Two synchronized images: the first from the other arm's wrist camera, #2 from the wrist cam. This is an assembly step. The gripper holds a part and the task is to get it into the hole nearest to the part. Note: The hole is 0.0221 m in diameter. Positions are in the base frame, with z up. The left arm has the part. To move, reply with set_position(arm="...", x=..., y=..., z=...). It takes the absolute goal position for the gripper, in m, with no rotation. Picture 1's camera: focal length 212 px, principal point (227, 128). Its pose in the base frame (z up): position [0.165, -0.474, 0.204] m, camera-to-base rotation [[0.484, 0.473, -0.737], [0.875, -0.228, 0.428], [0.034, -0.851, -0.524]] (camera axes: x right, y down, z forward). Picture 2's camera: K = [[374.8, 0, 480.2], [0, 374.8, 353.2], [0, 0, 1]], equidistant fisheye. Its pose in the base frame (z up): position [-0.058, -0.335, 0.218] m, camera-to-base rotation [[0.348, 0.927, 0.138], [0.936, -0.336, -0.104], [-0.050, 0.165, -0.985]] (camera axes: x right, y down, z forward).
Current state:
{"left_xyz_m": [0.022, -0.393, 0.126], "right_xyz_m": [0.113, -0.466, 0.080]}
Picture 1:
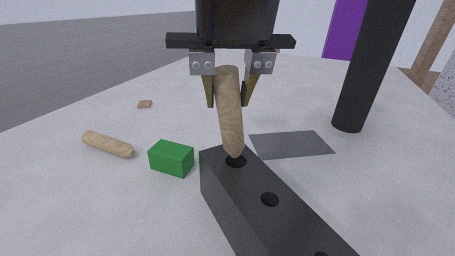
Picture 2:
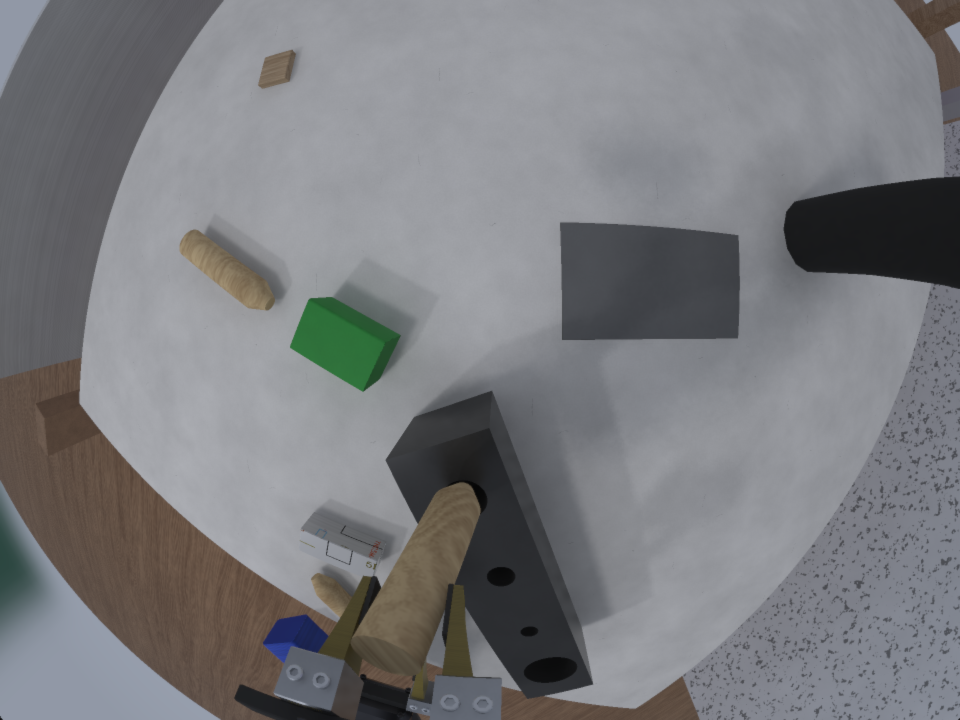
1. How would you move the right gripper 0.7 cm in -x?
set_position(arm="right", x=0.106, y=-0.466, z=0.080)

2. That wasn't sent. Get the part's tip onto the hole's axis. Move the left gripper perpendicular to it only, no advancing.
set_position(arm="left", x=0.028, y=-0.395, z=0.126)
